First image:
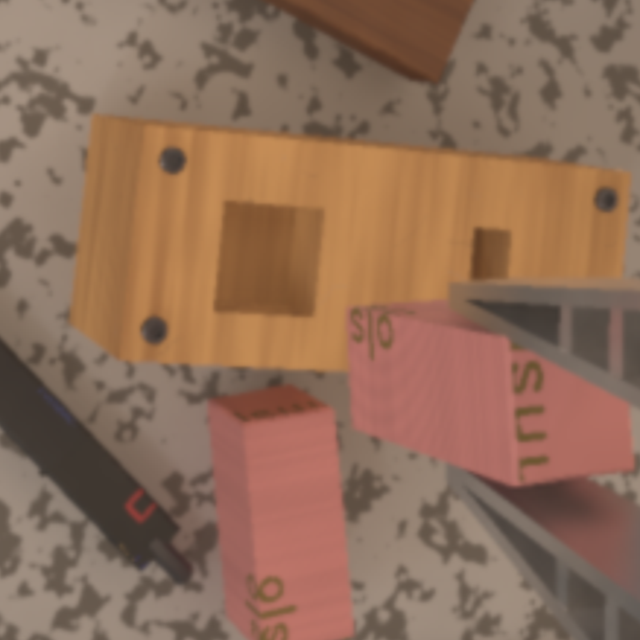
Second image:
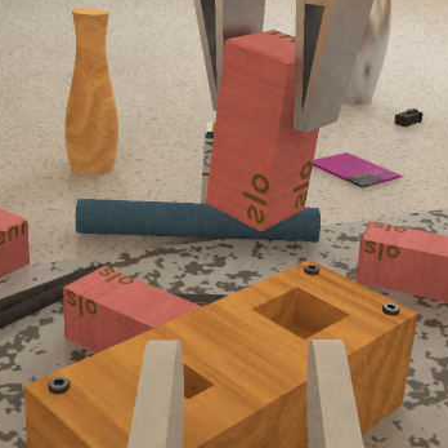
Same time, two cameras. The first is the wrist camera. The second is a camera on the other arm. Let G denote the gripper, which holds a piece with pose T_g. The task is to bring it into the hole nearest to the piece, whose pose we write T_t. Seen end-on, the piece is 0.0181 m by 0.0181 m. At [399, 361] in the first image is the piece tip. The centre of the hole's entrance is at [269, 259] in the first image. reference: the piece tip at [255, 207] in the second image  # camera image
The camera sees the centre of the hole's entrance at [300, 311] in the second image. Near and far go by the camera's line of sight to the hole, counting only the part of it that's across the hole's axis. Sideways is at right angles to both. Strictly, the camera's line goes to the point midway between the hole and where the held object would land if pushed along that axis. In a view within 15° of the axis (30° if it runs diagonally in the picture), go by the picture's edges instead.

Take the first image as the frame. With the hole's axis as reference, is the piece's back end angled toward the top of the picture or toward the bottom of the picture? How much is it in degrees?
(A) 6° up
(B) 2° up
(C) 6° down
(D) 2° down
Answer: A

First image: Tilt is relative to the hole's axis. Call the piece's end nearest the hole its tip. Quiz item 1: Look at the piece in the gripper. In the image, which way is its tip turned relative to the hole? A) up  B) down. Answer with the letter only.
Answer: B

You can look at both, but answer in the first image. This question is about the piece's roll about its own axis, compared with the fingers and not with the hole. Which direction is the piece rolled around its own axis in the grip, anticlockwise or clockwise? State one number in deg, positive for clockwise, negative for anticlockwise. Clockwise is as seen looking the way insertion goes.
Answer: 0

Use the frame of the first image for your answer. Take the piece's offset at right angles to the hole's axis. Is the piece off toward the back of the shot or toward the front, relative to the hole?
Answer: Toward the back

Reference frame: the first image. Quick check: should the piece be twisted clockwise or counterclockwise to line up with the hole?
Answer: clockwise

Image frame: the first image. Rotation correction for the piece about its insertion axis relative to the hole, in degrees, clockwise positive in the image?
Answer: +7

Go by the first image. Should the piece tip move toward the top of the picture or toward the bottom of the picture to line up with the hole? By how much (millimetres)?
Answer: up, 7 mm

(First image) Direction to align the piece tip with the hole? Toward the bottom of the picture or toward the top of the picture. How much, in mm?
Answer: up, 7 mm
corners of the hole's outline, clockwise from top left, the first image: [224, 200], [325, 208], [314, 317], [212, 311]
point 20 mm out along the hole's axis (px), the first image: [320, 279]
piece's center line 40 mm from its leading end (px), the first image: [557, 401]
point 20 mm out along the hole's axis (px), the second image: [308, 245]
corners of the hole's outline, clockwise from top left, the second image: [251, 309], [297, 287], [350, 314], [304, 339]
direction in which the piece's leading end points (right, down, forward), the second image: [-0.13, 0.89, 0.44]
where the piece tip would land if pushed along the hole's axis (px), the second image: [247, 308]
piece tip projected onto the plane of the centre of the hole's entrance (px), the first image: [316, 323]

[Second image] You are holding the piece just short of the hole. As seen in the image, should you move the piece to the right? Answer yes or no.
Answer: Yes

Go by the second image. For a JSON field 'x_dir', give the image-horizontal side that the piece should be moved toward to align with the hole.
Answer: right
